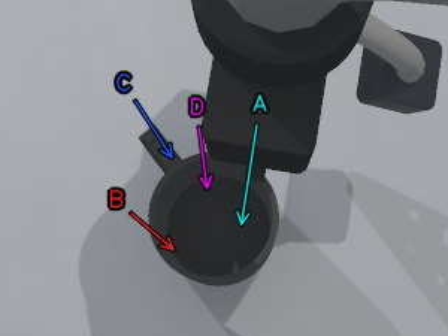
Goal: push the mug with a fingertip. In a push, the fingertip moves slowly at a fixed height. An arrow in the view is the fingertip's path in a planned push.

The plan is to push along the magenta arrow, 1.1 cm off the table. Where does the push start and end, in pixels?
From (199, 126) to (207, 187)

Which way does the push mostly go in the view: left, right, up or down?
down

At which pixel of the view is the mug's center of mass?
(210, 215)

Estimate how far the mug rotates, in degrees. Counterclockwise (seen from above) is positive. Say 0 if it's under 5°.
0
